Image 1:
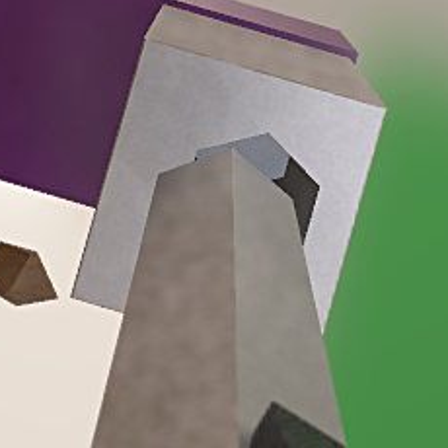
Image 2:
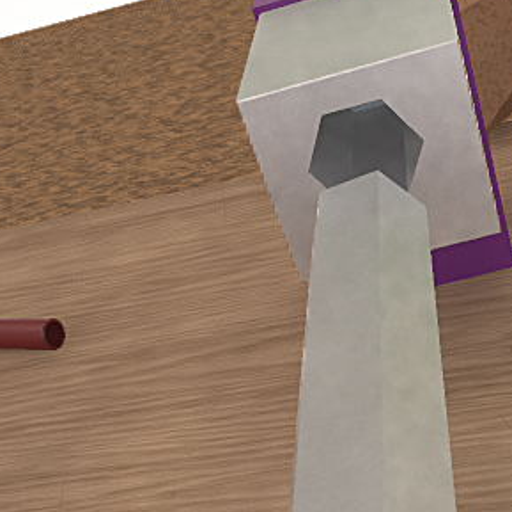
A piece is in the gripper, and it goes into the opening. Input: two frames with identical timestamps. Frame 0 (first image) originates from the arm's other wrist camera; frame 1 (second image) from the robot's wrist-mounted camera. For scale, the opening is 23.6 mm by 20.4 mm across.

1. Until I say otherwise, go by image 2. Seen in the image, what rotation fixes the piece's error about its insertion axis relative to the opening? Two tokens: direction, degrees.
clockwise 5.9
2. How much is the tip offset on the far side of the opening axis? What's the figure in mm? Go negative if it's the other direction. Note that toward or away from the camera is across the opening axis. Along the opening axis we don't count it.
5
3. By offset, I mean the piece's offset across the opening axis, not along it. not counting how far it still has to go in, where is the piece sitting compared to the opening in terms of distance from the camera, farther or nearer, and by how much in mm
farther, 5 mm
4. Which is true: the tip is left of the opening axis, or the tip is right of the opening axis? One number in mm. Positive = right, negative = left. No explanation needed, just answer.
1
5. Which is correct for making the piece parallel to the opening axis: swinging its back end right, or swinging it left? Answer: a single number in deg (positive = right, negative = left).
0.0
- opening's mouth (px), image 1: (248, 203)
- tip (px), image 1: (218, 225)
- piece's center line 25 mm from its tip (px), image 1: (216, 282)
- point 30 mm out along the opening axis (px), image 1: (252, 261)
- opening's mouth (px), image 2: (365, 156)
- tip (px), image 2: (368, 227)
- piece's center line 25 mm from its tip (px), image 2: (368, 295)
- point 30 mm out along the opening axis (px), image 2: (365, 224)
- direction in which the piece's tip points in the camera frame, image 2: [0.00, -0.60, 0.80]
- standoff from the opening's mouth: 21 mm
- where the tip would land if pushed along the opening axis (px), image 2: (368, 181)
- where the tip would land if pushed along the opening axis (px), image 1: (219, 189)
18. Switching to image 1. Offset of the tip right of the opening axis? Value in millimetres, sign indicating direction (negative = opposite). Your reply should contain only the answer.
-5
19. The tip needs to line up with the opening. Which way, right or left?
right
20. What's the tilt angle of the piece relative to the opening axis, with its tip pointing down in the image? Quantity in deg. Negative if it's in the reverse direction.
0.0
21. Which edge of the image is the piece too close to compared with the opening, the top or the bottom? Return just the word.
top
